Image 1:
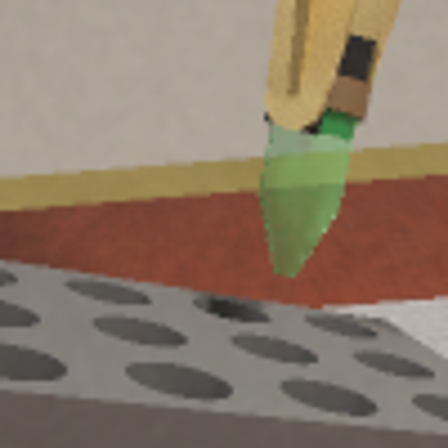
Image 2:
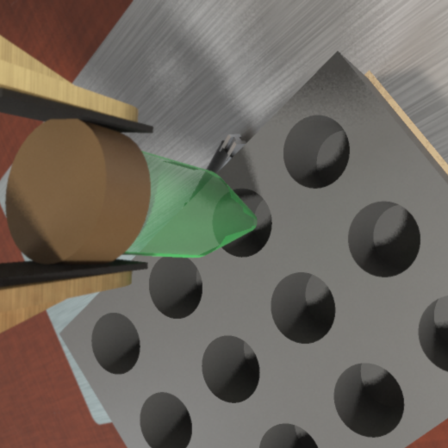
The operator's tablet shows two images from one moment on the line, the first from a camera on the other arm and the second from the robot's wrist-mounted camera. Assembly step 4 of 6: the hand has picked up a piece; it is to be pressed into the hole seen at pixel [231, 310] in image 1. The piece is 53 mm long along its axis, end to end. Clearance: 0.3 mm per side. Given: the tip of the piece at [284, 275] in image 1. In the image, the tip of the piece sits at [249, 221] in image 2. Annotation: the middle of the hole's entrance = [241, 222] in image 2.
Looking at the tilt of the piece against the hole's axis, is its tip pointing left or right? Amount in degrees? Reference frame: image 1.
Right, 2 deg

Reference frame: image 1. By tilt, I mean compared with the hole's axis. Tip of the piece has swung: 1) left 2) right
2

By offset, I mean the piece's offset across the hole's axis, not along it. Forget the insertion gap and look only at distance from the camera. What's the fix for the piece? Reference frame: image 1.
Move it away from the camera.

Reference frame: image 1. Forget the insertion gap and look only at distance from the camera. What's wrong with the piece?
Too close to the camera.

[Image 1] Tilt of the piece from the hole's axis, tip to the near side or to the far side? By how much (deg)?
Near side, 7 deg

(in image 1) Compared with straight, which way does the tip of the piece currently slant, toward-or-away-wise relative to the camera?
Toward the camera

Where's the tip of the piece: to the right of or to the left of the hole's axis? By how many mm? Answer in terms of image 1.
Right, 12 mm

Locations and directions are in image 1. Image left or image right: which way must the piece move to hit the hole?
Image left
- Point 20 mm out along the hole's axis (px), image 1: [247, 241]
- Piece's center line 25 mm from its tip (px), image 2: [180, 210]
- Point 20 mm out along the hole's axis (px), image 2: [198, 223]
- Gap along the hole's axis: 14 mm
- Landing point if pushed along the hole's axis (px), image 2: [275, 221]
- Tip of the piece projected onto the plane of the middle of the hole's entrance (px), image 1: [273, 323]
